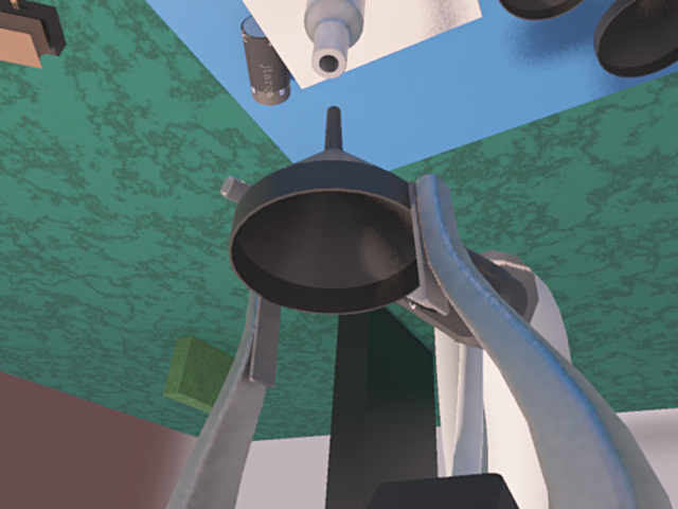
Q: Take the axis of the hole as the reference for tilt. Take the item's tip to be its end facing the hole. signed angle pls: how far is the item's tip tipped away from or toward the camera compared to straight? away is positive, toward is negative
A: +4.3°
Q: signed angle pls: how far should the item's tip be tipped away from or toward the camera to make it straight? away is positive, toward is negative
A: -4.3°
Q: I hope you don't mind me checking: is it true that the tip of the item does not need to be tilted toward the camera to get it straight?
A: No
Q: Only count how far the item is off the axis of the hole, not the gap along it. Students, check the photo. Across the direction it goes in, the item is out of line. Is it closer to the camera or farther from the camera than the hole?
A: Farther
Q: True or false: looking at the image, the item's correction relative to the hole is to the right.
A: False
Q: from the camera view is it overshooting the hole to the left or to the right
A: to the right
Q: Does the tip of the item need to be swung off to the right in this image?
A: Yes.
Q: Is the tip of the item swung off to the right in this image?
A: No.
